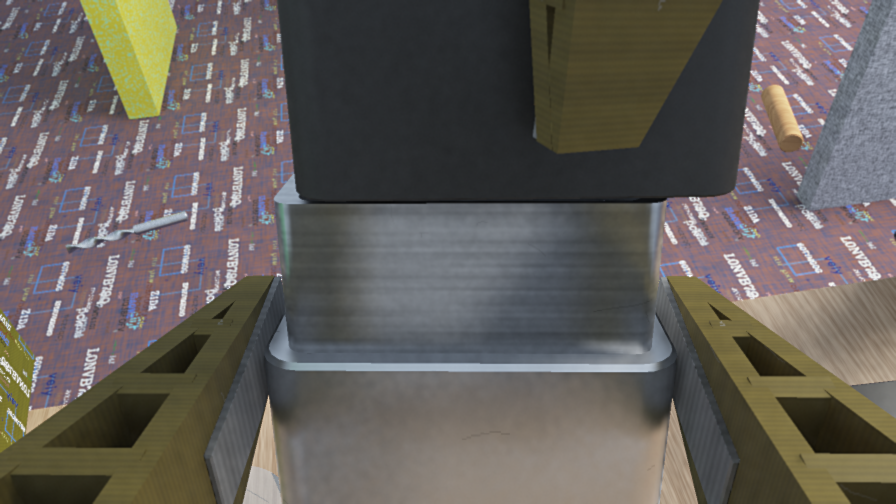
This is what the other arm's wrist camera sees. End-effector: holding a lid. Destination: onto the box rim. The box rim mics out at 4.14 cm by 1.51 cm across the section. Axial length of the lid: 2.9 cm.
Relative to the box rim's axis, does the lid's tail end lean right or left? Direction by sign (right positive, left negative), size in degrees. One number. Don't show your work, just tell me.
-1
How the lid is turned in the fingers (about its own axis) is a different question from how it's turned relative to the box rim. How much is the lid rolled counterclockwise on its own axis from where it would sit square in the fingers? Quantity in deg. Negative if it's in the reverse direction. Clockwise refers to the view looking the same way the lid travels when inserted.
-25
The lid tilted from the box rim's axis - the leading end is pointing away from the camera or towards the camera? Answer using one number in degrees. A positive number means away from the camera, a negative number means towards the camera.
0
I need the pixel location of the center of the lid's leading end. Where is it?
[510, 174]
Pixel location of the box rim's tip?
[469, 182]
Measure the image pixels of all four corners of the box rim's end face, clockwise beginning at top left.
[299, 165], [640, 164], [672, 203], [268, 204]
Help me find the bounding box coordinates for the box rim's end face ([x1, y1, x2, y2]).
[268, 164, 672, 204]
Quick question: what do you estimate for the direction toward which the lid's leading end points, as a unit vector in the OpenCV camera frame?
[0.02, 0.93, 0.37]
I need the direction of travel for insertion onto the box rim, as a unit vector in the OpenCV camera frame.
[0.01, 0.93, 0.37]
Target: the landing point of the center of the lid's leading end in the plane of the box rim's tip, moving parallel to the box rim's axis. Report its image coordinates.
[510, 183]
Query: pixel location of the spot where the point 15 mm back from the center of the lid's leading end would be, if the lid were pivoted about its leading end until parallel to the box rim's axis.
[513, 34]
